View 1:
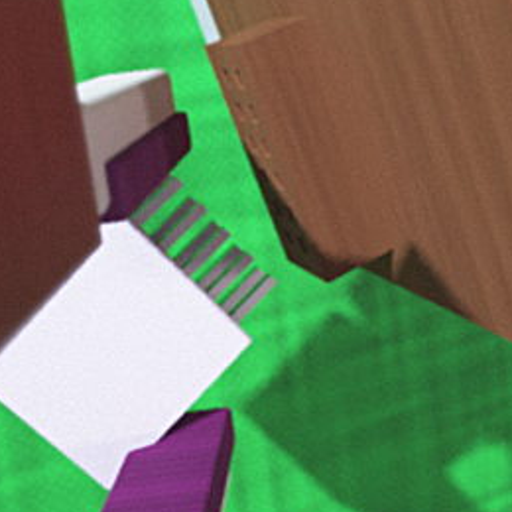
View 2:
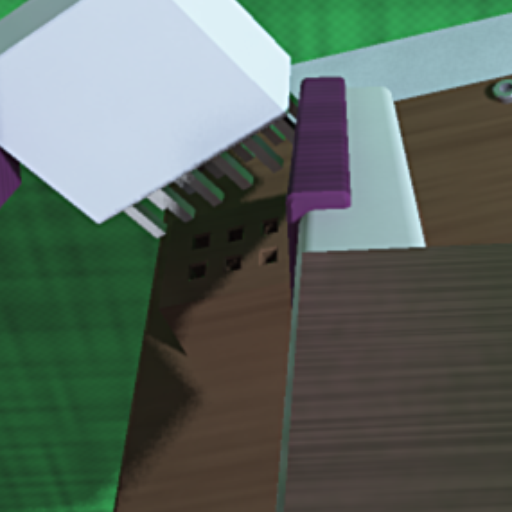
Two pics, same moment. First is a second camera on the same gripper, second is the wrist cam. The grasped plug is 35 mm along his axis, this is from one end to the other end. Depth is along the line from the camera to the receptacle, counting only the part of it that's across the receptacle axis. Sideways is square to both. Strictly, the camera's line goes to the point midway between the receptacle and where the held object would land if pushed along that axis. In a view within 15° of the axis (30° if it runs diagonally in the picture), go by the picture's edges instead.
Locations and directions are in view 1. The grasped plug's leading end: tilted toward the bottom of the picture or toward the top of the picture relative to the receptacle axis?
up

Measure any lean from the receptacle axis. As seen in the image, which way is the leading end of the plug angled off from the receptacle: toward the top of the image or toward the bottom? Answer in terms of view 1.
top

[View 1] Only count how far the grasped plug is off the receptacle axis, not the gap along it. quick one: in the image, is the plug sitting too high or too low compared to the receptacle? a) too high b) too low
b

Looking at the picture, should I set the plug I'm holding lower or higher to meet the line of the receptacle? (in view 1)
higher

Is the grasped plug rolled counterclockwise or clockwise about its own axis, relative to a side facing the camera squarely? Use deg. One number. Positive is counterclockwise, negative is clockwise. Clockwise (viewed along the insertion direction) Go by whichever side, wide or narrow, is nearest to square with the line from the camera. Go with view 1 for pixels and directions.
-19

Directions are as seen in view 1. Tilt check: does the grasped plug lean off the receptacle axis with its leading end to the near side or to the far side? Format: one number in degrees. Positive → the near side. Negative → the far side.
7

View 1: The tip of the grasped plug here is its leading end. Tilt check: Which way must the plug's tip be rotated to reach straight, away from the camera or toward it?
The tip must be rotated 7° away from the camera.

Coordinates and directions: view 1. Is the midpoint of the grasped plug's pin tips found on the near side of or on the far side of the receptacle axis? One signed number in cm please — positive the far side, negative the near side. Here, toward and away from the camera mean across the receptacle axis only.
0.5
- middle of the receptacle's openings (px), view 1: (264, 162)
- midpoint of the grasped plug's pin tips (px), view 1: (209, 214)
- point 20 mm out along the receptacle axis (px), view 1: (133, 224)
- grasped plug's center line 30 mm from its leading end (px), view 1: (49, 373)
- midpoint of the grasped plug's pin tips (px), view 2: (235, 177)
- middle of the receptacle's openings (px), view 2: (286, 237)
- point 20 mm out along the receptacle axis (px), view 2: (238, 133)
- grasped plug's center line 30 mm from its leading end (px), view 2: (77, 34)
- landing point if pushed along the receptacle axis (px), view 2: (256, 222)
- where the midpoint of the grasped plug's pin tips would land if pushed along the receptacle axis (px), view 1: (266, 187)
